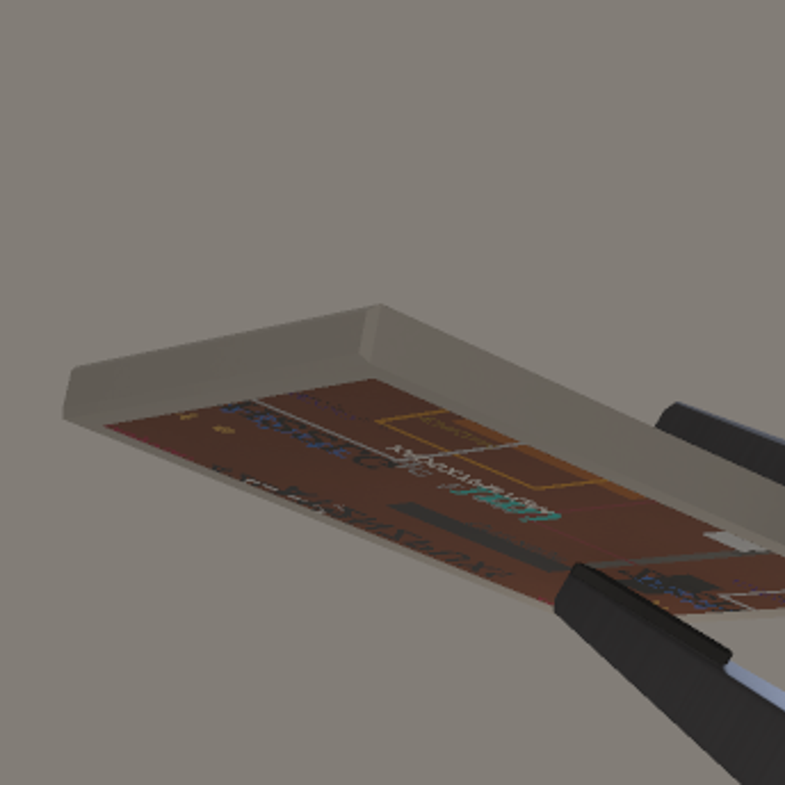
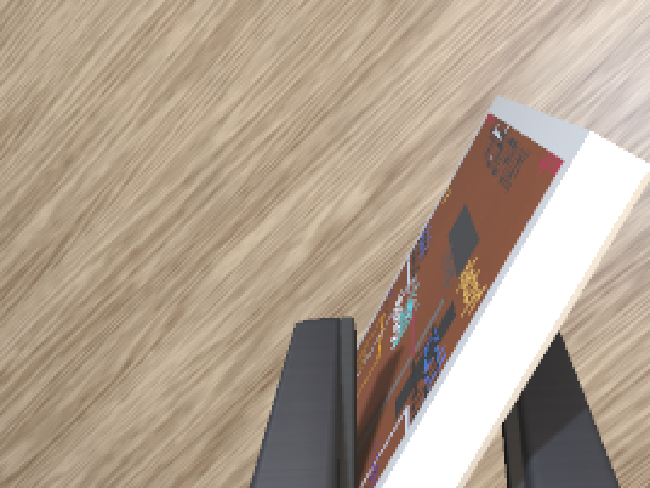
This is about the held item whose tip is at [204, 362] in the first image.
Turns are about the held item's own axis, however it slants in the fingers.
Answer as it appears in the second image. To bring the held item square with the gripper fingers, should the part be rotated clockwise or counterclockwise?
Counterclockwise

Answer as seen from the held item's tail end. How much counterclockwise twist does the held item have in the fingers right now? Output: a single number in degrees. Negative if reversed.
-31

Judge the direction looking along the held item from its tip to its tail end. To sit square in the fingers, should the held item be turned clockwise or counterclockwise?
Clockwise

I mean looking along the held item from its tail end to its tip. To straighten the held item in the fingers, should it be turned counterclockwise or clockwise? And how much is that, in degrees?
31° counterclockwise
